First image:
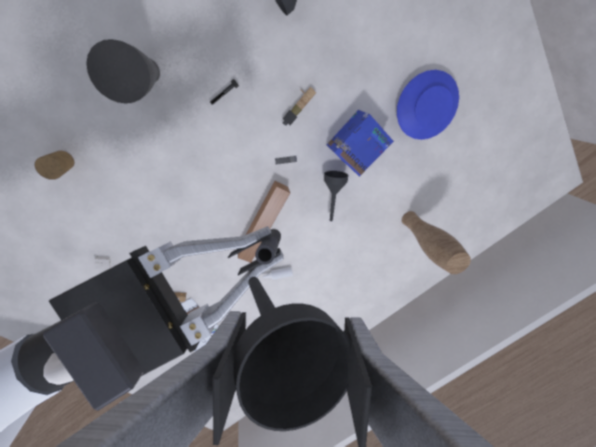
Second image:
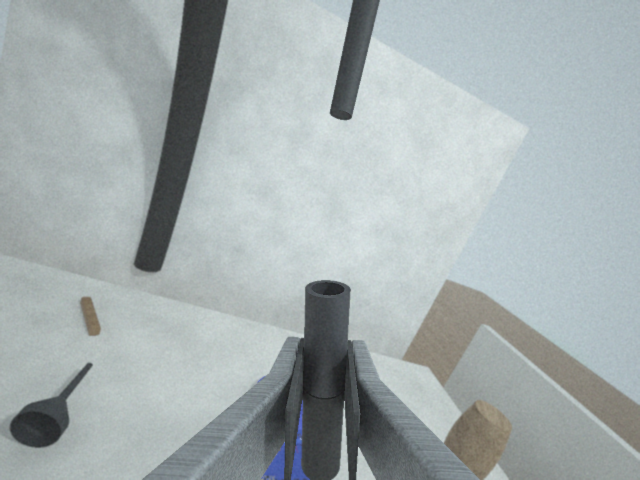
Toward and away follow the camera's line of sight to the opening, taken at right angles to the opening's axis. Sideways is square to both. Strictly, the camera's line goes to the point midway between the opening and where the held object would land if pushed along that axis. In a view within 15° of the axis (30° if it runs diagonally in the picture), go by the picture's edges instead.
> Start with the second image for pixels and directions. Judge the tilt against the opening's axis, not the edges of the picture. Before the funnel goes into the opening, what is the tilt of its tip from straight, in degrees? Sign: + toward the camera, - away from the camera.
+16°
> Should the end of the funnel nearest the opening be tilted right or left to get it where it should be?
right
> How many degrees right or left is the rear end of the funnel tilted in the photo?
10° right.
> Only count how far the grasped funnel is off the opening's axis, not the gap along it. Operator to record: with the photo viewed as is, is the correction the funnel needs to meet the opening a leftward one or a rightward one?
Leftward
